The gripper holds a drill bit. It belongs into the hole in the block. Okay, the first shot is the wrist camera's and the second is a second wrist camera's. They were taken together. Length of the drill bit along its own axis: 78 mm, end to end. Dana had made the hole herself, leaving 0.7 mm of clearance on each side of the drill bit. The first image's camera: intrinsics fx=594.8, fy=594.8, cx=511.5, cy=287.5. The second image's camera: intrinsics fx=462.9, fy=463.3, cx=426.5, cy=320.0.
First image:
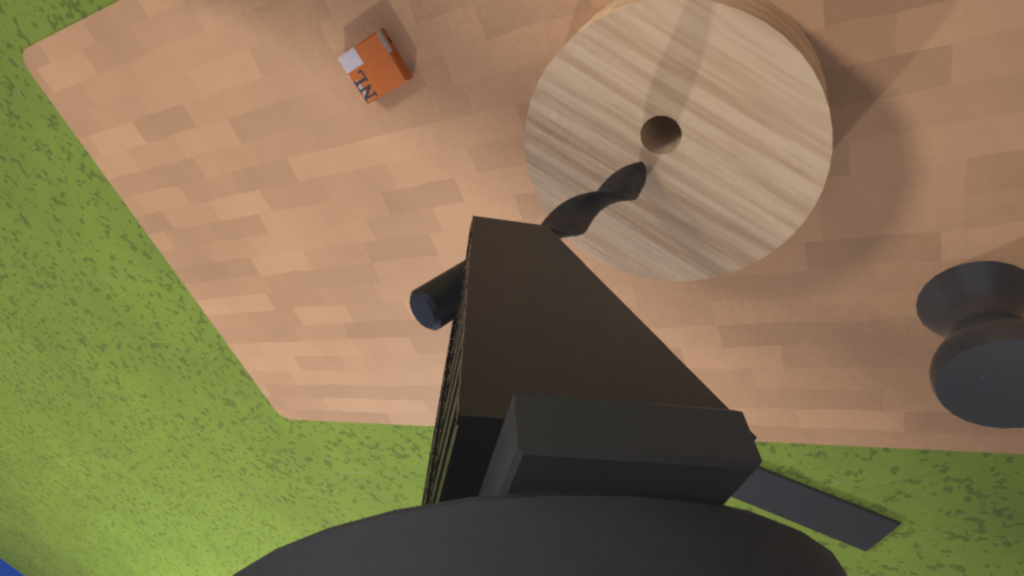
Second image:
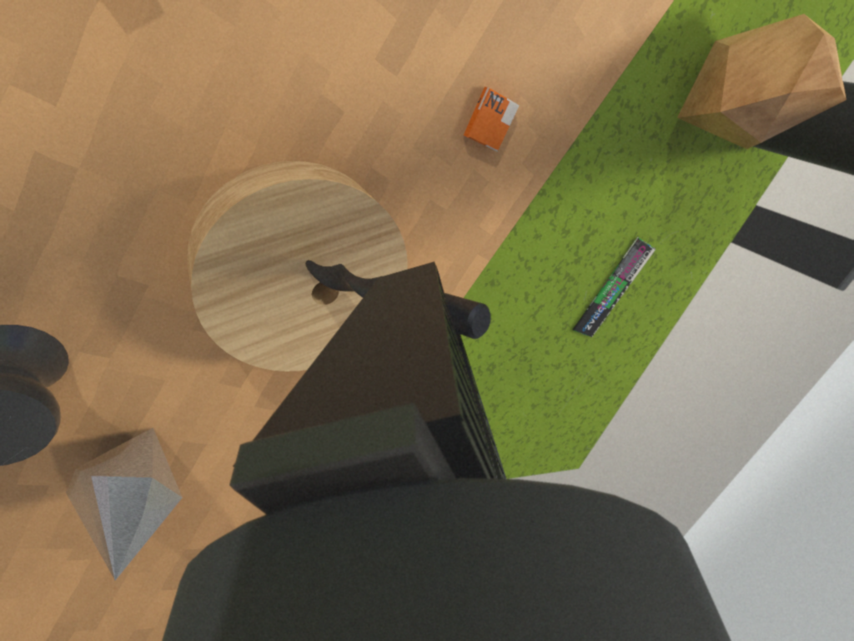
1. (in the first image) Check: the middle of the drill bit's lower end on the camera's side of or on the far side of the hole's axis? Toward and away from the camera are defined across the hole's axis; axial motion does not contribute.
Far side

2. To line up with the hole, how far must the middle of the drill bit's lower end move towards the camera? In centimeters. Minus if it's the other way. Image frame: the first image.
1.23

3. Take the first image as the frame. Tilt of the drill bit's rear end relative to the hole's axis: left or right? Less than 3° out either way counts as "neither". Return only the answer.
Left

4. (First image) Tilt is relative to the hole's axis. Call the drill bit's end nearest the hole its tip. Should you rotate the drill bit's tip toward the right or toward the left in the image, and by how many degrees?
Toward the left, 22°
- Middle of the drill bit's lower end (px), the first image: (639,177)
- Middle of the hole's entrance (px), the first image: (660,135)
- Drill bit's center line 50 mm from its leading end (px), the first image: (517,253)
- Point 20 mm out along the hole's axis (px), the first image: (647,168)
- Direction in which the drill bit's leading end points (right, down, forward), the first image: [0.67, -0.45, 0.58]
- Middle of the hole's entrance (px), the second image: (325,292)
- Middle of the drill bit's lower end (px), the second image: (314,269)
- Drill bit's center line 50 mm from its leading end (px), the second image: (406,298)
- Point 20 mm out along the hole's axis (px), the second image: (341,320)
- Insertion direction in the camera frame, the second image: [-0.44, -0.52, 0.73]
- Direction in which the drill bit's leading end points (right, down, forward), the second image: [-0.70, -0.24, 0.67]
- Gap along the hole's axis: 0.19 cm
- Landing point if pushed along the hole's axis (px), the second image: (312,267)
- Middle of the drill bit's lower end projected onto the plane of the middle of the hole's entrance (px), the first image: (640,173)
